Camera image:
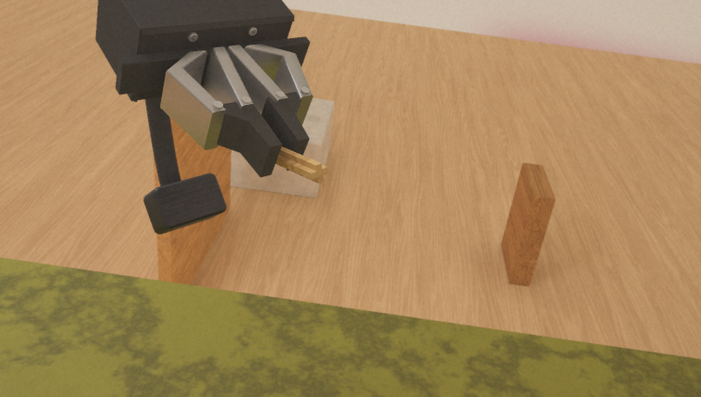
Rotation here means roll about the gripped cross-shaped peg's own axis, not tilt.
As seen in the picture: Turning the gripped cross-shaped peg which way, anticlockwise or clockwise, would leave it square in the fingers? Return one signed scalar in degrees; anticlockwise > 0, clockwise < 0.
-7
